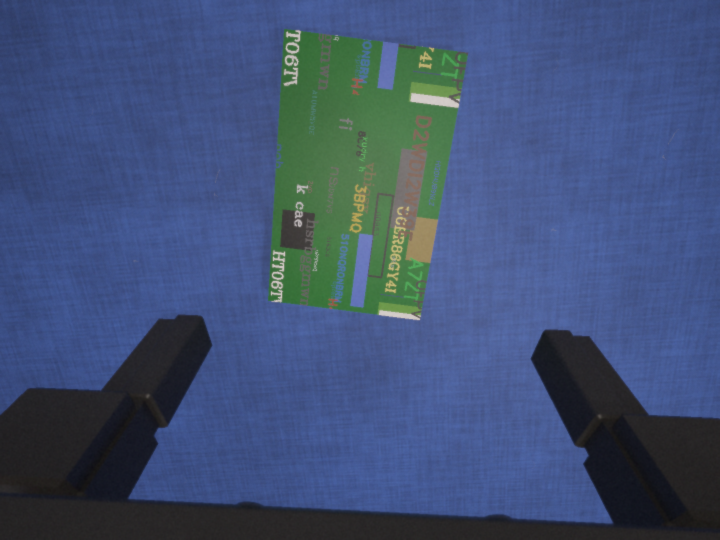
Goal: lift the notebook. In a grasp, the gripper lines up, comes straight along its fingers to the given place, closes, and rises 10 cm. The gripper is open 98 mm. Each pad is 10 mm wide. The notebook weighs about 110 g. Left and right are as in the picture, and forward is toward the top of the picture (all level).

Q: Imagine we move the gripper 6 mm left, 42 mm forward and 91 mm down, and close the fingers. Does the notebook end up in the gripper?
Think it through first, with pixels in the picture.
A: Open fingertips: (268, 188) and (449, 194)
Their height above the table: 4 mm
Way in: clear.
The fingers overlap it by 10 mm from their tips.
Width at the pads: 88 mm
Once gripped, the pads press on it about 5° from head-on.
Weight: about 110 g
Center of mass: (358, 188)
The pads can hold that.
Answer: Yes

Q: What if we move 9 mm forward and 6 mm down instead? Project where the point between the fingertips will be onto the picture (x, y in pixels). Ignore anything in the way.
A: (370, 303)

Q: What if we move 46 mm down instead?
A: (370, 291)

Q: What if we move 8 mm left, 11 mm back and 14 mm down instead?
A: (346, 348)

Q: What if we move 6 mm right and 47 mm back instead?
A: (387, 466)

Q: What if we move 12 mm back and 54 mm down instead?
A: (369, 311)

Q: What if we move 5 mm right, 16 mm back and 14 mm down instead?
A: (383, 361)

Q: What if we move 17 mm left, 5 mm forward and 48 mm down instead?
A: (331, 279)

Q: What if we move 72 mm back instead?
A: (369, 526)
